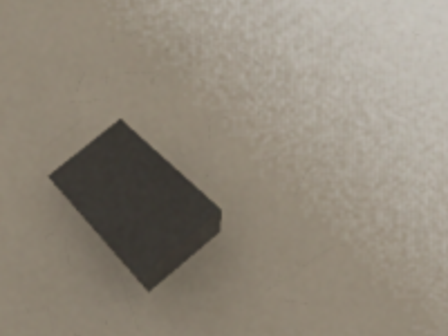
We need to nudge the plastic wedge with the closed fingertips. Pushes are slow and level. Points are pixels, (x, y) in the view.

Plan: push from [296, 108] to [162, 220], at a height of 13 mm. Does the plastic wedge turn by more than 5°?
Yes
